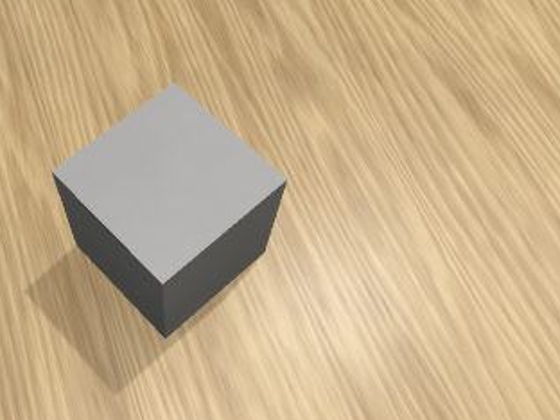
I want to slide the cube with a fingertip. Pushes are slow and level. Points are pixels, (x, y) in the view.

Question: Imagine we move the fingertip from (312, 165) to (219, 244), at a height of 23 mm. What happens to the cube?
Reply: It slides, and turns clockwise by about 35° (seen from above).
